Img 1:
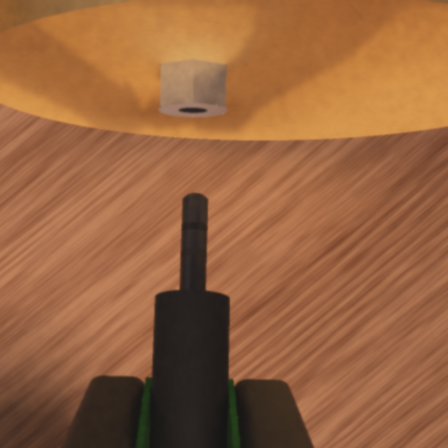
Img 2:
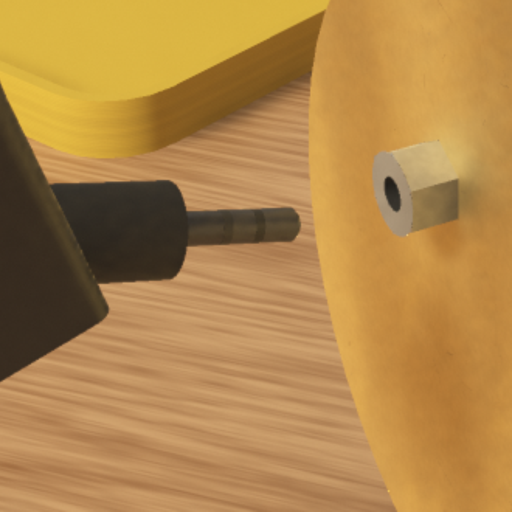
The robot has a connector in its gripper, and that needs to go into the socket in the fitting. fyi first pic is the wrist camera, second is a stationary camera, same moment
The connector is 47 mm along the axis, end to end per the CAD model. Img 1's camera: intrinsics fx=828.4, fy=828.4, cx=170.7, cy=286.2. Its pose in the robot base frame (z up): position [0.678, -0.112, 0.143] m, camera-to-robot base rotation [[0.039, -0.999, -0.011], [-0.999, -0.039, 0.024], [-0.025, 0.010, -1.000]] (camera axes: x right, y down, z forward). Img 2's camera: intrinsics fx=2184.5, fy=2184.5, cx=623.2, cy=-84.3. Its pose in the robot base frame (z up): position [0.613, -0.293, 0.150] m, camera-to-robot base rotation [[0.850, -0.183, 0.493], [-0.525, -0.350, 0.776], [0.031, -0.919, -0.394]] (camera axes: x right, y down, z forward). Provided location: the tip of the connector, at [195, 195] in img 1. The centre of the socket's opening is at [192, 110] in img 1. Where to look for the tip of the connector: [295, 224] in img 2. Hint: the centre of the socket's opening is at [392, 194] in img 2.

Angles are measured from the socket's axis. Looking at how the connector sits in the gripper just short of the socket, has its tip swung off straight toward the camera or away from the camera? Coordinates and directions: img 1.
Its tip has swung 14° away from the camera.
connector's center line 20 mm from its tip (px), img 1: [191, 343]
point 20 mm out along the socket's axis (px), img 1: [189, 259]
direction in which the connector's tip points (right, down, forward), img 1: [0.03, -0.97, 0.23]
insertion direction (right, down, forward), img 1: [0.02, -1.00, -0.01]
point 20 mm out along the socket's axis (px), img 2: [215, 244]
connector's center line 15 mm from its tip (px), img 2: [158, 230]
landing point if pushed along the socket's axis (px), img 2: [395, 195]
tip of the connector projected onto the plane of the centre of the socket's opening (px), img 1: [197, 109]
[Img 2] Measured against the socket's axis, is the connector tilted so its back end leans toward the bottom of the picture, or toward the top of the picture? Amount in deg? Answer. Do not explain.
12° up
